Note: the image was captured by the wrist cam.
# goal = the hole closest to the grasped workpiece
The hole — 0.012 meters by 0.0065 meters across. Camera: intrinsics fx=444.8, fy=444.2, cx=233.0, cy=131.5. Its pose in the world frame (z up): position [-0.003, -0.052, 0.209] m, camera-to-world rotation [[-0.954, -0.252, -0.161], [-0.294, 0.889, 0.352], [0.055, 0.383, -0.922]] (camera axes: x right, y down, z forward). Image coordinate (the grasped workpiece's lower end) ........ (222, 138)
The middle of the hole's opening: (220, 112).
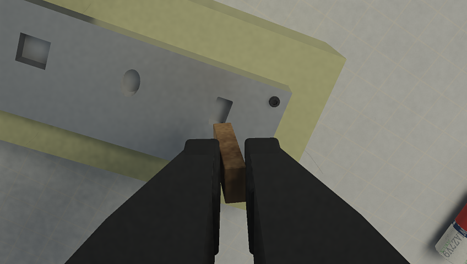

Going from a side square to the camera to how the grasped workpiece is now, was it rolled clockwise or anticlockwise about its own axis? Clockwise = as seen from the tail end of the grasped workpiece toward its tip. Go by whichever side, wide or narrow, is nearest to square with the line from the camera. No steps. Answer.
clockwise
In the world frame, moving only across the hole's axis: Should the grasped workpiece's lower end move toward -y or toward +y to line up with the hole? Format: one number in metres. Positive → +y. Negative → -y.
0.0000
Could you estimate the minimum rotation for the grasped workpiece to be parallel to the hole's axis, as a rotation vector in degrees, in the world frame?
[0, 5, 0]
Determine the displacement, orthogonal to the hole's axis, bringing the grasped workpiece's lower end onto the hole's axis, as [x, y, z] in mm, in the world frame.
[0.0, 0.0, 0.0]
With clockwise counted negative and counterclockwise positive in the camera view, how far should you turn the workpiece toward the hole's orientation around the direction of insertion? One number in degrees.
-21°
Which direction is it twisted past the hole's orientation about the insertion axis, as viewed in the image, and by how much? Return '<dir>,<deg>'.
counterclockwise,21
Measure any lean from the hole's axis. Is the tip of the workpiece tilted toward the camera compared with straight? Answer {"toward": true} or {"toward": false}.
{"toward": true}
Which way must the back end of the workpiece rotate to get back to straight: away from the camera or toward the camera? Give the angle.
Toward the camera, 2°
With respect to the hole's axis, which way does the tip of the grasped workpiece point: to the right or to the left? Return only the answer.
left
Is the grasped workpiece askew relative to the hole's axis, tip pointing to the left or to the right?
left
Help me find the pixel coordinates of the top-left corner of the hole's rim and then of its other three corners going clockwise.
(217, 96), (233, 101), (222, 128), (207, 123)
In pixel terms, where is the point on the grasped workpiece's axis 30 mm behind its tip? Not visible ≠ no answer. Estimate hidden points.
(235, 184)
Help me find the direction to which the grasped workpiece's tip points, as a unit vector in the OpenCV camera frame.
[-0.14, -0.41, 0.90]
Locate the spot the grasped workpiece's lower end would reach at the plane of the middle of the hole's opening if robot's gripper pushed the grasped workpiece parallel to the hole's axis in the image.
(220, 112)
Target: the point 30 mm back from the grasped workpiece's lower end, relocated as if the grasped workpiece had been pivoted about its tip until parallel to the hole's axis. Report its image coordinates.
(225, 181)
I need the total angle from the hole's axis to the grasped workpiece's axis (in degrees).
5°
